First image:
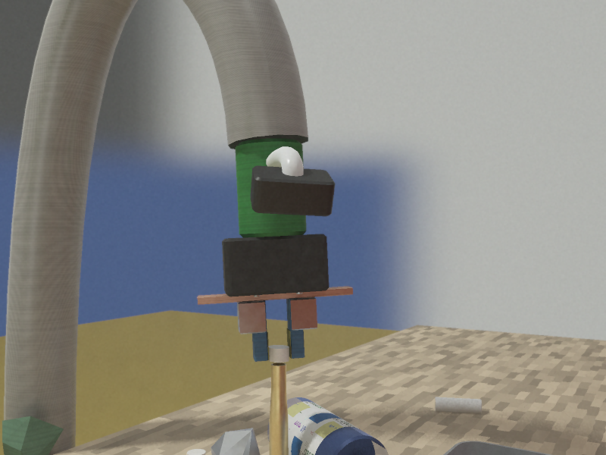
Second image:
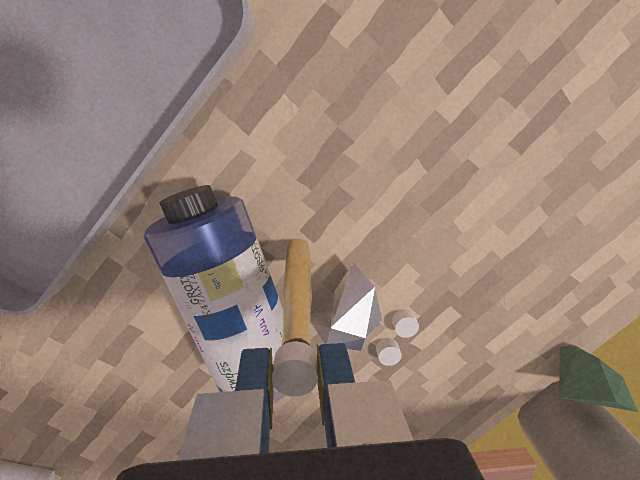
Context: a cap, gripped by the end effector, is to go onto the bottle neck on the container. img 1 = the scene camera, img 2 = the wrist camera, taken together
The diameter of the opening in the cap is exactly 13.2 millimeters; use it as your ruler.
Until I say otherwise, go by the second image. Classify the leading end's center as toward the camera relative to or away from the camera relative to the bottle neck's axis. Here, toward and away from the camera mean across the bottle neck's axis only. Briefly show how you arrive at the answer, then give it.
The second image: leading end at (295, 359), bottle neck at (296, 350)
The first image: leading end at (278, 360), bottle neck at (278, 364)
Let g be the gap along the axis, d the offset away from the second image's camera, and s the offset to the right in the second image
s ≈ 0.0 mm
In the second image it looks 3.4 mm out along the axis: 0.62 g + 0.79 d = 3.4
In the first image it looks 3.0 mm out along the axis: 0.98 g + 0.21 d - 0.02 s = 3.0
Solving: g = 2.6 mm, d = 2.3 mm
Answer: away
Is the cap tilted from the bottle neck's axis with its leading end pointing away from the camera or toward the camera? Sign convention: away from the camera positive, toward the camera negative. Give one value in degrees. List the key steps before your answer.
If it were straight, the cap would be seen about 39° from end-on
It's seen about 39° from end-on
Its back end leans 39 - 39 = 0°
Answer: 0
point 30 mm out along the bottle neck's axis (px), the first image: (278, 327)
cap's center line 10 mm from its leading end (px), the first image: (278, 348)
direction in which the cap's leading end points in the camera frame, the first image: [-0.02, 1.00, -0.01]
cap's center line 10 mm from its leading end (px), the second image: (294, 376)
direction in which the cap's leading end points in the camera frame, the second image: [-0.03, -0.36, 0.93]
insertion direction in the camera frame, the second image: [-0.05, -0.36, 0.93]
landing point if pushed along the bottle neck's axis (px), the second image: (295, 354)
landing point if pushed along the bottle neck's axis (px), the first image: (278, 363)
